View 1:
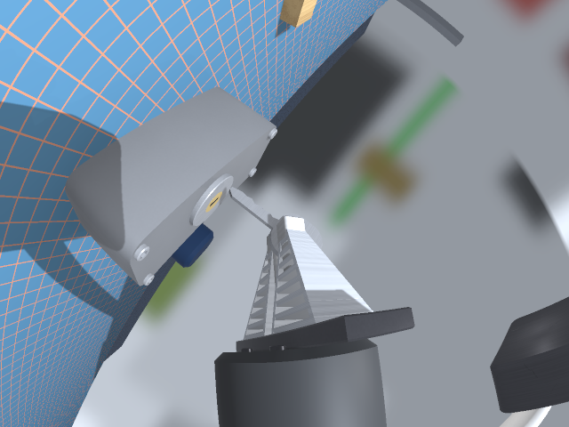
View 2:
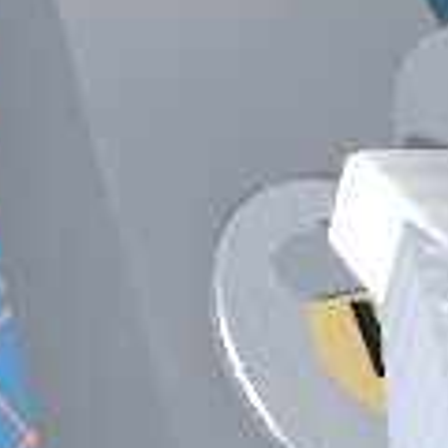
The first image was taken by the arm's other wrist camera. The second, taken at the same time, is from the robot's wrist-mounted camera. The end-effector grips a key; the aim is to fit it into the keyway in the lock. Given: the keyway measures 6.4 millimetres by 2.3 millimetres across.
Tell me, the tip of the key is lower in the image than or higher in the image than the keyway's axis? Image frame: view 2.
Higher

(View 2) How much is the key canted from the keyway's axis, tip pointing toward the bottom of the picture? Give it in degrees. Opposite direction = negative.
0

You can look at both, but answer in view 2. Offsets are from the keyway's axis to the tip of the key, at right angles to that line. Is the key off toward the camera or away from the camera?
toward the camera

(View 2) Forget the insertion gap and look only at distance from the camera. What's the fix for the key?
Move it away from the camera.
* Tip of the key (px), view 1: (230, 189)
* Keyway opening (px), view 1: (214, 201)
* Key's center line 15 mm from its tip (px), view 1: (256, 209)
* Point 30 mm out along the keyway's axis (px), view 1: (264, 241)
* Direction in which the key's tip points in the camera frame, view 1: [-0.79, -0.61, -0.02]
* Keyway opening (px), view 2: (373, 338)
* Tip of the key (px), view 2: (284, 268)
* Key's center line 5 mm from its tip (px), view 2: (310, 260)
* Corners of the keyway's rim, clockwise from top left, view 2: (348, 300), (370, 300), (400, 377), (377, 377)
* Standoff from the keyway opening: 3.2 mm
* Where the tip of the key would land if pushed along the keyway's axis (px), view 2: (268, 272)
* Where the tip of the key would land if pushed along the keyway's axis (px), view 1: (225, 184)

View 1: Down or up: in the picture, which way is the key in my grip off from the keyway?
up

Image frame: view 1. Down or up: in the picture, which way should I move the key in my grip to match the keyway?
down
